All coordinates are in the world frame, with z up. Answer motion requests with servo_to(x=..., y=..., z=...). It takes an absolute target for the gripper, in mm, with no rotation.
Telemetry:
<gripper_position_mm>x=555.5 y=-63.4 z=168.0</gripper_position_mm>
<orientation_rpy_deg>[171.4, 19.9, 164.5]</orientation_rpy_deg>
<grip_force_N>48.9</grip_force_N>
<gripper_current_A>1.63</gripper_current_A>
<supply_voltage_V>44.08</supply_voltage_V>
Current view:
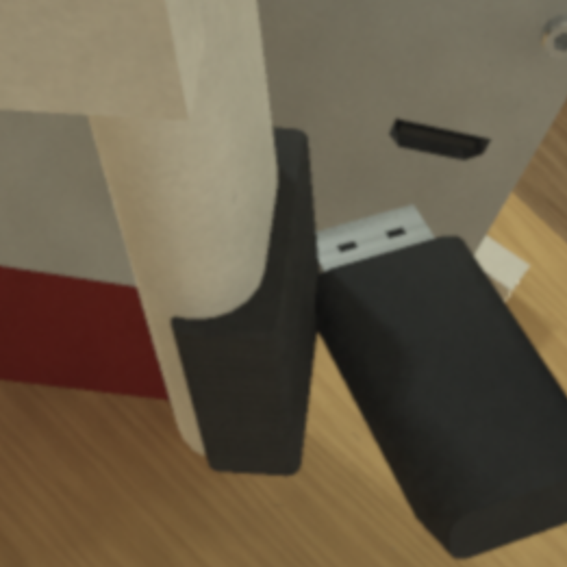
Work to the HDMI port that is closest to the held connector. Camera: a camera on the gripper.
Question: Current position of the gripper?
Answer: x=555.5 y=-63.4 z=168.0
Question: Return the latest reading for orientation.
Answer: [171.4, 19.9, 164.5]
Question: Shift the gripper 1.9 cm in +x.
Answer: servo_to(x=574.5, y=-63.4, z=168.0)
